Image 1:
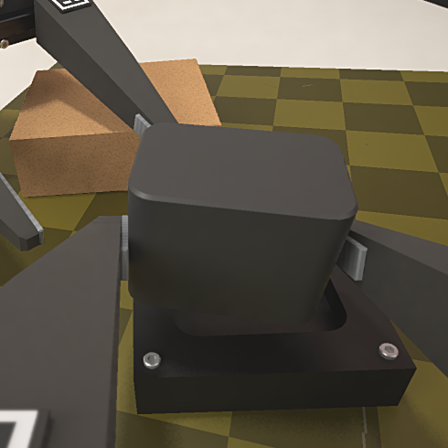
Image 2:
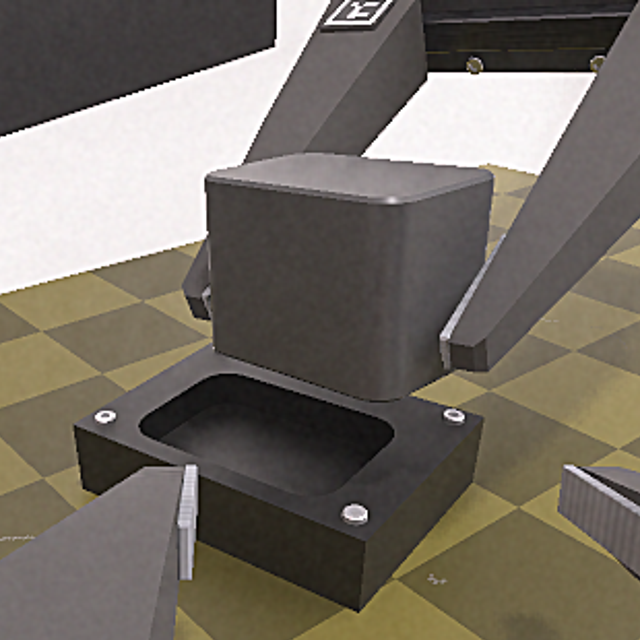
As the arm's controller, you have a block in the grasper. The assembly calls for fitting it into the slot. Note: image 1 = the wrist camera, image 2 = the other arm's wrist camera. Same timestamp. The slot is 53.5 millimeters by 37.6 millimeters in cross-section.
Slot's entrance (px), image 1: [251, 289]
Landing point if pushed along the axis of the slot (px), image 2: [334, 426]
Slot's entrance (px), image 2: [264, 427]
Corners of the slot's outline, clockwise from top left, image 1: [167, 256], [316, 249], [354, 330], [175, 337]
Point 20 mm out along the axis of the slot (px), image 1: [258, 242]
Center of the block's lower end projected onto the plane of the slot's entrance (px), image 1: [216, 312]
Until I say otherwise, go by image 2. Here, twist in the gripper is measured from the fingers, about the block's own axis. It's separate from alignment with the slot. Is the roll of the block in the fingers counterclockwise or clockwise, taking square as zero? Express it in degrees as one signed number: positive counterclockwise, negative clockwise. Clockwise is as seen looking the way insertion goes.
-9.9
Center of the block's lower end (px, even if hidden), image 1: [219, 270]
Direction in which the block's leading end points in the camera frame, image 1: [0.00, 0.74, 0.67]
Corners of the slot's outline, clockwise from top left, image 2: [124, 428], [220, 368], [407, 426], [322, 505]
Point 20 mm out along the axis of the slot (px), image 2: [265, 348]
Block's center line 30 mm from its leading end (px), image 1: [235, 186]
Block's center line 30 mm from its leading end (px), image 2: [342, 210]
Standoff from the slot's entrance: 18.3 mm
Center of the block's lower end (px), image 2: [338, 353]
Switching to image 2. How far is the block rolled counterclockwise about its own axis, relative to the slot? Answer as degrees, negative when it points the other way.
-9.7
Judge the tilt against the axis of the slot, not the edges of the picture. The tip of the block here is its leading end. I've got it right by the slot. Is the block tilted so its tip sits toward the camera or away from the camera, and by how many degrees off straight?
Tip toward the camera, 5.0°
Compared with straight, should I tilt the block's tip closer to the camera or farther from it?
Farther from the camera.
